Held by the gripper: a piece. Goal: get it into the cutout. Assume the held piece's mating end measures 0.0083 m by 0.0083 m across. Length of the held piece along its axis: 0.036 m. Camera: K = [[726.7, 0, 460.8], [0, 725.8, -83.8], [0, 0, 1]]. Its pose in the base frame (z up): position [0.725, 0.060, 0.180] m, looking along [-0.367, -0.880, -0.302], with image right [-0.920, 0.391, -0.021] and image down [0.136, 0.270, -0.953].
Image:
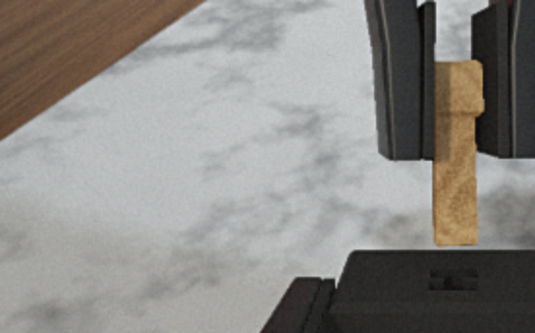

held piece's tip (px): x=455, y=243
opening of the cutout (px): x=453, y=279
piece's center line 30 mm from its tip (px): x=452, y=90
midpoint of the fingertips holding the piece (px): x=454, y=155
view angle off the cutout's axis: 66.5 degrees
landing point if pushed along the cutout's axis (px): x=455, y=270
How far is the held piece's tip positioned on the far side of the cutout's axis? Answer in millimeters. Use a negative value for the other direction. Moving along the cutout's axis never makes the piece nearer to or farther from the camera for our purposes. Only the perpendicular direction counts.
4
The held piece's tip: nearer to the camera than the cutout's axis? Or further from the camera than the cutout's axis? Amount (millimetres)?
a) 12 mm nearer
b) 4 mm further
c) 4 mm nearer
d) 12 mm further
b
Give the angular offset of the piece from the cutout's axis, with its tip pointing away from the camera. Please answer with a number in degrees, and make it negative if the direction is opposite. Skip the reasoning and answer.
-15.4
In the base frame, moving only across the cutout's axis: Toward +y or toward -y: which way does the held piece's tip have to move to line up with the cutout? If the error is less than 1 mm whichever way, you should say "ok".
+y
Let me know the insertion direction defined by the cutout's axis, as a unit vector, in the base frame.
[0.16, 0.32, -0.94]
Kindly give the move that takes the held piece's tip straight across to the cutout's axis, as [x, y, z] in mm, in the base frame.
[1.6, 3.2, 1.4]
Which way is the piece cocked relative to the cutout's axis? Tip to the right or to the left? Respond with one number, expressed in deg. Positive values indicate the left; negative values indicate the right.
-1.2
